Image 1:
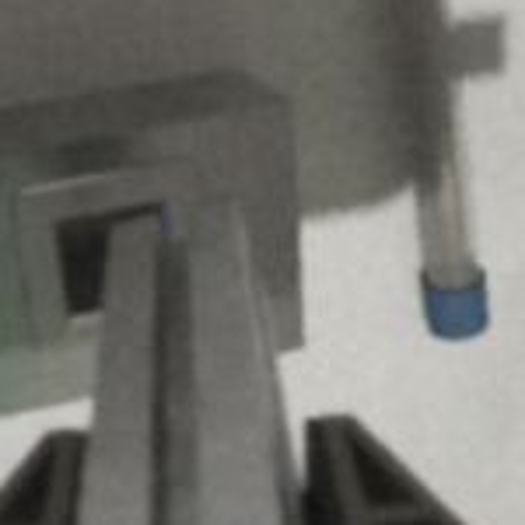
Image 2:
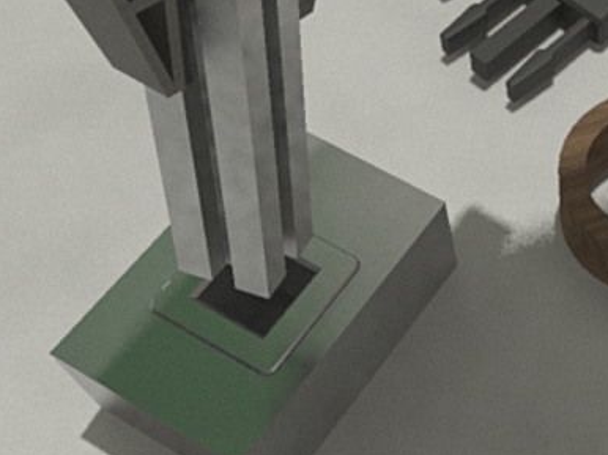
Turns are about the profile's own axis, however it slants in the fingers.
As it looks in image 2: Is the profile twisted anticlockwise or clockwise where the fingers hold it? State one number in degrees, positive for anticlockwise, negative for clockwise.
15

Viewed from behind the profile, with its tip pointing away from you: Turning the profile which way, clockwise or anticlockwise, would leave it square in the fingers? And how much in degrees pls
15° clockwise
